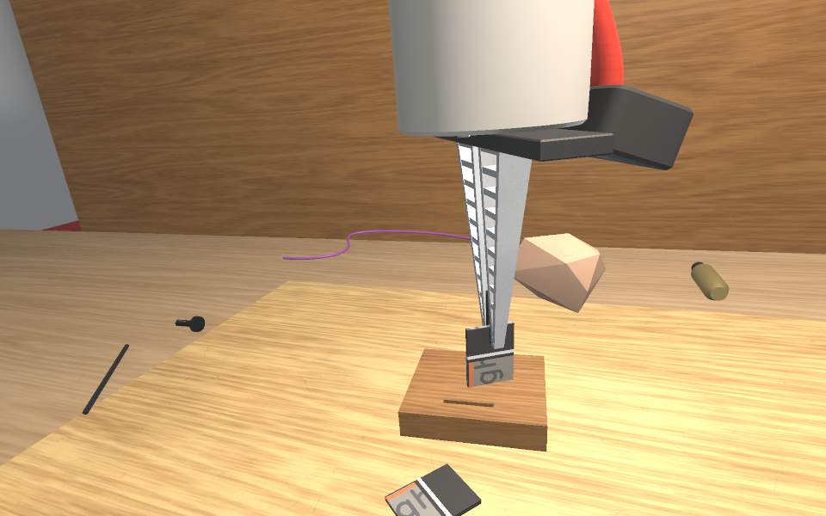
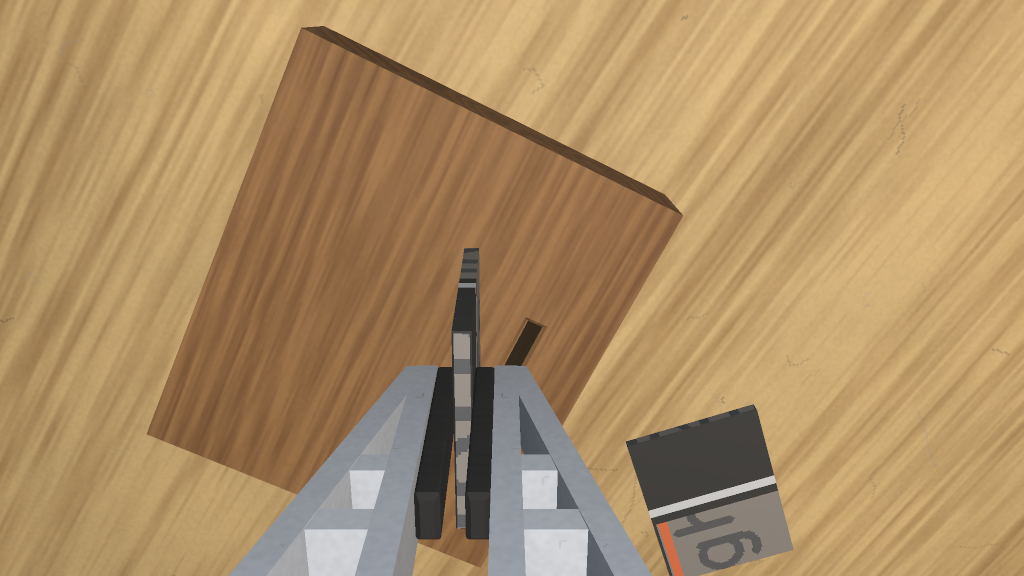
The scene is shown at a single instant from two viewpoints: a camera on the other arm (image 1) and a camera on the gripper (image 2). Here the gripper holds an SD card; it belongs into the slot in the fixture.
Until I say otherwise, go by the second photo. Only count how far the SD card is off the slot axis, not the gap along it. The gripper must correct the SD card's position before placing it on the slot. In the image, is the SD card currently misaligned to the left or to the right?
To the left
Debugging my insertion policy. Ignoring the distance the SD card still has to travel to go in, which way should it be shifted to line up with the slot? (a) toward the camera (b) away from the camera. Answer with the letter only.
b
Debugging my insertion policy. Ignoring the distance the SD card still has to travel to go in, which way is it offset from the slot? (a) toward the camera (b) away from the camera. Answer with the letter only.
a
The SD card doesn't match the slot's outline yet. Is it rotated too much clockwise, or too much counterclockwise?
It's rotated too much counterclockwise.
